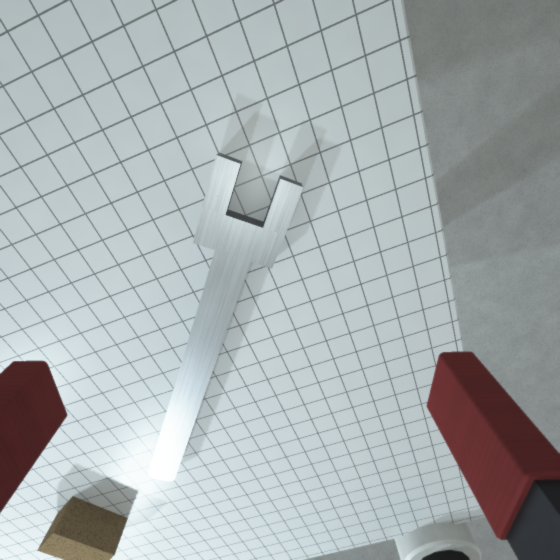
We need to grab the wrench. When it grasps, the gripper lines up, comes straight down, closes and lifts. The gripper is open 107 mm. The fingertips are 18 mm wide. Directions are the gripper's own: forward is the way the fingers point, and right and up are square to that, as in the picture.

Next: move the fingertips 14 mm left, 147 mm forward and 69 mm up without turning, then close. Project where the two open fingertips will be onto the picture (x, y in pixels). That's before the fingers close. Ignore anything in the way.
(142, 118) and (324, 117)

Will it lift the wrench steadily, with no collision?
No.
